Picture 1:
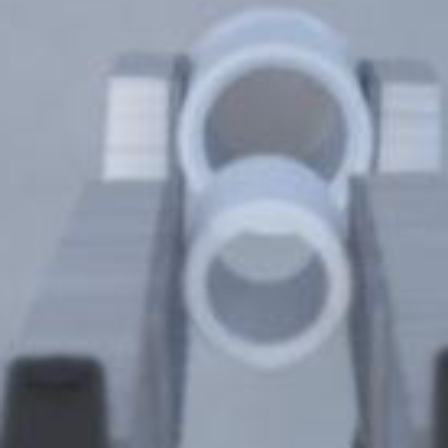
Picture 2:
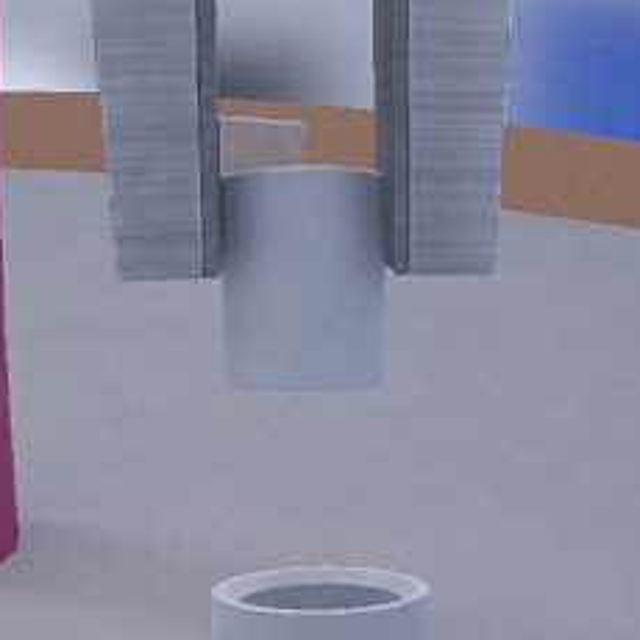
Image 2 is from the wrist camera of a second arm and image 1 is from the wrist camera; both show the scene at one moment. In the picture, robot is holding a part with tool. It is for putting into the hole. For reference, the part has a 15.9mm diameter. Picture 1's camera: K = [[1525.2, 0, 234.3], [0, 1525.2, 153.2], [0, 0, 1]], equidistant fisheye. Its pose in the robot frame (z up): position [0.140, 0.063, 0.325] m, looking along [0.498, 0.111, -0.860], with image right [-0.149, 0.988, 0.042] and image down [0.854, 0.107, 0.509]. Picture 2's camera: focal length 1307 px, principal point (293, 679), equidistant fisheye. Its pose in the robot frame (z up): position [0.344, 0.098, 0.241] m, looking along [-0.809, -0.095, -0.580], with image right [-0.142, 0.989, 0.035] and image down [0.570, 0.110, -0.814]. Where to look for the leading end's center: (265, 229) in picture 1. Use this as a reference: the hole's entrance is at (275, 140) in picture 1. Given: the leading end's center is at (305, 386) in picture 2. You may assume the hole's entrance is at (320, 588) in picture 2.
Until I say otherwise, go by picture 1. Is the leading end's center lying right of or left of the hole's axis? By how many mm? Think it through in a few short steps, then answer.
Leading end at (265, 229), hole at (275, 140)
Gap along the axis ≈ 21.5 mm
Pushed straight in, it lands at (264, 184)
Its miss has a component of 10.8 px left
Scale that way ≈ 8.46 px/mm
Offset = 10.8 / 8.46 = 1.3 mm
Final answer: 1.3 mm left
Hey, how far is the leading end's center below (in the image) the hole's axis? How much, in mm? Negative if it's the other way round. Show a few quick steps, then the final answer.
Leading end at (265, 229), hole at (275, 140)
Gap along the axis ≈ 21.5 mm
Pushed straight in, it lands at (264, 184)
Its miss has a component of 44.3 px down in the image
Scale that way ≈ 8.28 px/mm
Offset = 44.3 / 8.28 = 5.4 mm
Final answer: 5.4
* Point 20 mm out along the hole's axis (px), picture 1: (277, 176)
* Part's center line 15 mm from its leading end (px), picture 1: (266, 268)
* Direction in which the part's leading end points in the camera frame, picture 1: [0.01, -0.20, 0.98]
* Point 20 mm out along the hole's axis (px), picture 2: (317, 397)
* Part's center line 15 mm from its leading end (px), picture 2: (302, 234)
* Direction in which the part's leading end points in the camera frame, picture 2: [0.02, 0.96, 0.28]
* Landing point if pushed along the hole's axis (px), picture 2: (309, 600)
